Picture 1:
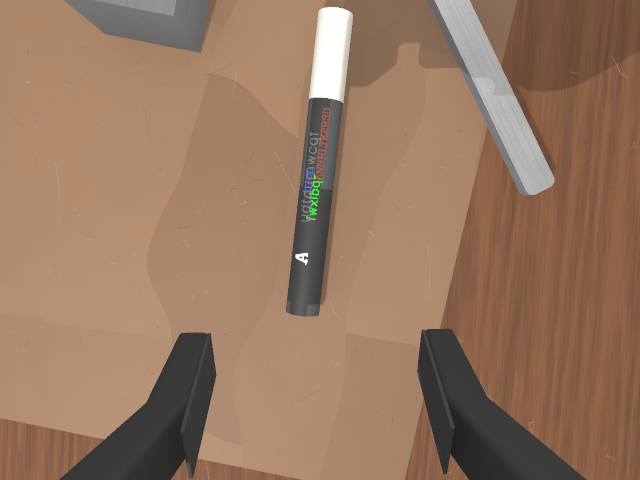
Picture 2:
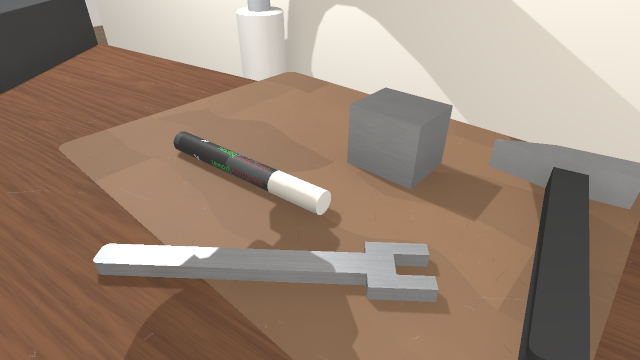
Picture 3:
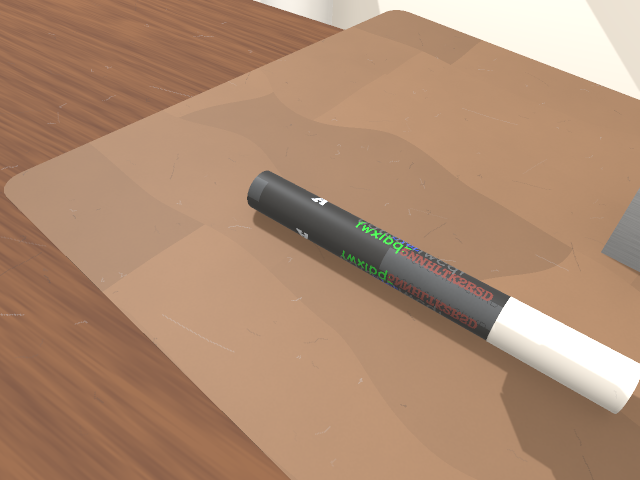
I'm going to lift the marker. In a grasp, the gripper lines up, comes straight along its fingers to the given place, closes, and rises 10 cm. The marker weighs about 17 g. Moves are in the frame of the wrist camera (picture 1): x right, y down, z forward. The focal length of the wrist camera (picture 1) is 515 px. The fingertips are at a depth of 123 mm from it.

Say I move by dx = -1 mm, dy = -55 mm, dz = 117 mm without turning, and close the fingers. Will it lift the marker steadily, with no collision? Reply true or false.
true
